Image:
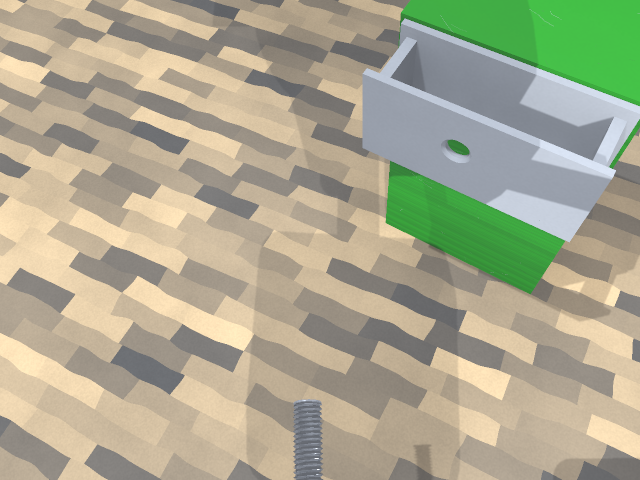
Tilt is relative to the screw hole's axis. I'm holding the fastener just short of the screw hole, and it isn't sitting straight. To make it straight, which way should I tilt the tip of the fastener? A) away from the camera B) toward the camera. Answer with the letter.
B

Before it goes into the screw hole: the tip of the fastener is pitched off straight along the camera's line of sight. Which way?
Away from the lens

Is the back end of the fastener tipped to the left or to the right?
right

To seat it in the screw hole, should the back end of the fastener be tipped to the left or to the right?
left

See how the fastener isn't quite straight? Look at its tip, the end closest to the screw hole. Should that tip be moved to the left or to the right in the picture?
Right

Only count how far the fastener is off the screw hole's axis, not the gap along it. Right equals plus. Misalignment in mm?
1.3 mm
